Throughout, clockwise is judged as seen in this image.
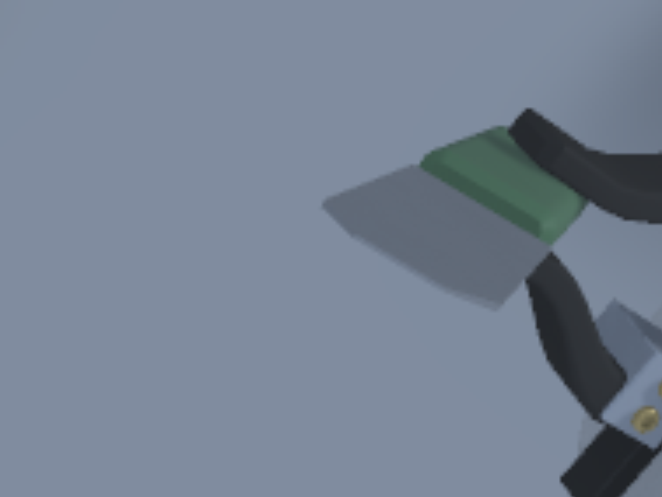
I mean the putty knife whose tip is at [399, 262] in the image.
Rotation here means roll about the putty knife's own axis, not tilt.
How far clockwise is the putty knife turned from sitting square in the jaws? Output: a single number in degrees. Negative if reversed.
-9.1

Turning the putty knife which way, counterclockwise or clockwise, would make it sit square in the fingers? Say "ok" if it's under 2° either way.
clockwise
